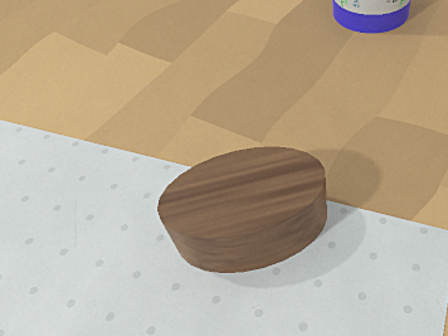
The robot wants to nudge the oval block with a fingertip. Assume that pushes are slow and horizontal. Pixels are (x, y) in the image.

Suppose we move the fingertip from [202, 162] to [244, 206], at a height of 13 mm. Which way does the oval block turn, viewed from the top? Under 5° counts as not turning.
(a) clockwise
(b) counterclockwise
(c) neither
c
